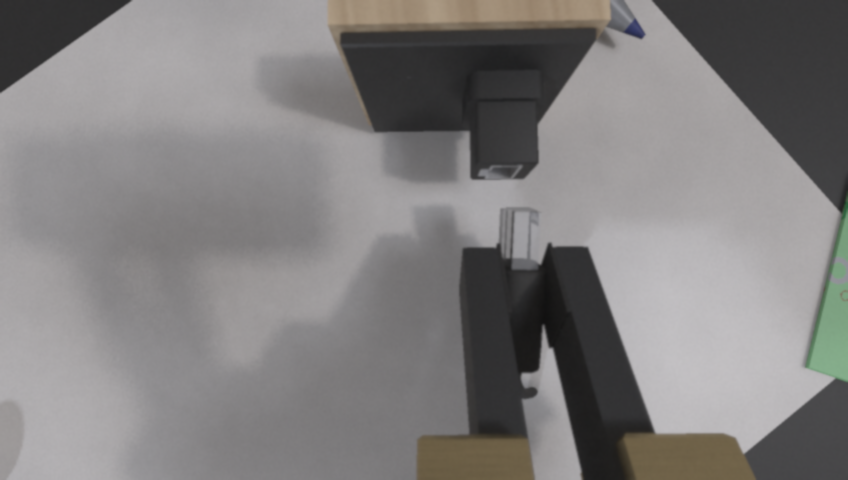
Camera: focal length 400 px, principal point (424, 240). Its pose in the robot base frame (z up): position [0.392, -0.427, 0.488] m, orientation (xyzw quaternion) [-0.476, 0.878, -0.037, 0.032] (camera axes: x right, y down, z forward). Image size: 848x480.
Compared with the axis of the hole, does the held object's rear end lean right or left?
Left
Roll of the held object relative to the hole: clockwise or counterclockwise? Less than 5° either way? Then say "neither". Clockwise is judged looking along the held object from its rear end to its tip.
neither
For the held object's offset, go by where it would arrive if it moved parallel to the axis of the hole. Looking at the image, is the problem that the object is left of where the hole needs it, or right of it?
It's right of it.
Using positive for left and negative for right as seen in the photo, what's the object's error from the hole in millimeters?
-5.0 mm
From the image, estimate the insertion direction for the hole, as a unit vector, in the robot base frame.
[0.84, -0.54, 0.00]
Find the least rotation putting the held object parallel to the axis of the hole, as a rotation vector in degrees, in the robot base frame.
[9, 14, 1]
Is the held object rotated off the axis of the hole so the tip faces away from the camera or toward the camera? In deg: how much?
Toward, 16°
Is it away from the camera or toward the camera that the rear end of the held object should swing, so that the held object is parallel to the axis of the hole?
Toward
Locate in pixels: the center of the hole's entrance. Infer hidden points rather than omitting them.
(502, 172)
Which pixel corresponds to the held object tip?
(522, 209)
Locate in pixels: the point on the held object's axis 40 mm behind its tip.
(515, 350)
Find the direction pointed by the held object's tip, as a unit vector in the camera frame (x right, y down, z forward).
[0.01, -0.98, -0.19]
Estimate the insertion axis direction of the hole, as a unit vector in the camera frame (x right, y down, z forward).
[-0.01, -1.00, 0.10]
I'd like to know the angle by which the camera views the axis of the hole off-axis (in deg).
75°
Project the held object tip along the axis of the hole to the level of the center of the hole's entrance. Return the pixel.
(521, 171)
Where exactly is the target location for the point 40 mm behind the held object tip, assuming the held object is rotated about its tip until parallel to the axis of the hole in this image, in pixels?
(527, 365)
